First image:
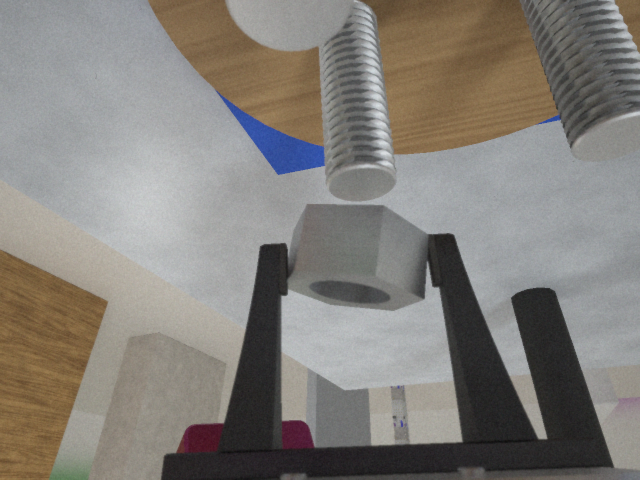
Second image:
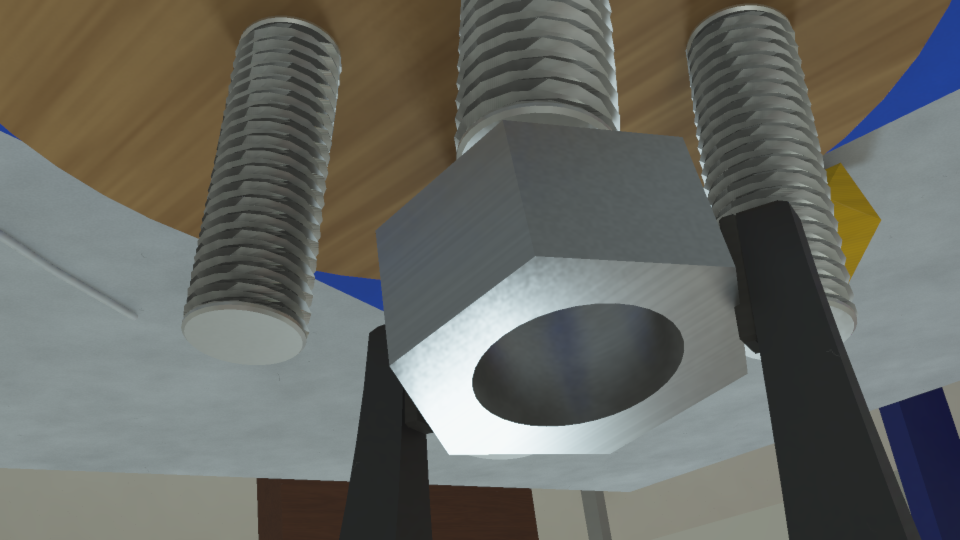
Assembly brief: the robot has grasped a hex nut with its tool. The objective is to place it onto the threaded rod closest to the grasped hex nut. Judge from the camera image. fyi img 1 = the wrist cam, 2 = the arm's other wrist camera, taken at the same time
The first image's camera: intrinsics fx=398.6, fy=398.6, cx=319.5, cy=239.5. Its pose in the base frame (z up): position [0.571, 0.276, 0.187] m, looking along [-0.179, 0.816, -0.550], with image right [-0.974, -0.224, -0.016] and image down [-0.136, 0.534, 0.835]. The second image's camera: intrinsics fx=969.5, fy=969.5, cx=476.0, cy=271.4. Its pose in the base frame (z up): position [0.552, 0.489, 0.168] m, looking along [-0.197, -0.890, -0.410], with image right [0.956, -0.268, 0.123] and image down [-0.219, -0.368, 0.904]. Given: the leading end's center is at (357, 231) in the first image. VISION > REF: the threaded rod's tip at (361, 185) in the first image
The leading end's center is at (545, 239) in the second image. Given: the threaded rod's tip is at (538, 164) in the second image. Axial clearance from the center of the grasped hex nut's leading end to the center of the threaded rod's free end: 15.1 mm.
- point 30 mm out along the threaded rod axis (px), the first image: (369, 272)
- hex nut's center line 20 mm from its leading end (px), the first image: (349, 291)
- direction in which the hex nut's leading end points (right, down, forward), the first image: [0.16, -0.92, 0.35]
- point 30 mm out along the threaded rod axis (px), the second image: (542, 354)
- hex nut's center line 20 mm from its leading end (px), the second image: (577, 367)
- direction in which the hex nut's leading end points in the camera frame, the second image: [-0.14, -0.76, 0.63]
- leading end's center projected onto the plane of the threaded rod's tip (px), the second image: (543, 148)
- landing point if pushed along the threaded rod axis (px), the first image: (354, 190)
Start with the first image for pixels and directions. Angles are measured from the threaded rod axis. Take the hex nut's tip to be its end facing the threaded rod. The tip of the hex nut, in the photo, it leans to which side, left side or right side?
right
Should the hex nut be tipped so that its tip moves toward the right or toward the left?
Its tip should move toward the left.
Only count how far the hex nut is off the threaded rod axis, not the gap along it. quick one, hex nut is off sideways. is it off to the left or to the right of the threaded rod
to the left
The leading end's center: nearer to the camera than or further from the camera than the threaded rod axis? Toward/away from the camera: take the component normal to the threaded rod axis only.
further
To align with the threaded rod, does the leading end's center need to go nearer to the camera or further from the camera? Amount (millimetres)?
nearer, 2.6 mm
